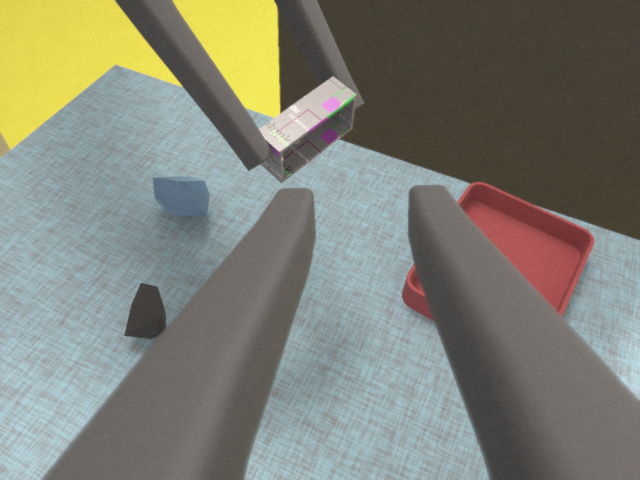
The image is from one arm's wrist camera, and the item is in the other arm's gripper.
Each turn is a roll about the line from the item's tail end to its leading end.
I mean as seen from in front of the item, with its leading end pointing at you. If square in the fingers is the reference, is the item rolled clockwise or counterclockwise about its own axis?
counterclockwise
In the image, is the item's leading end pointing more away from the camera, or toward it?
toward
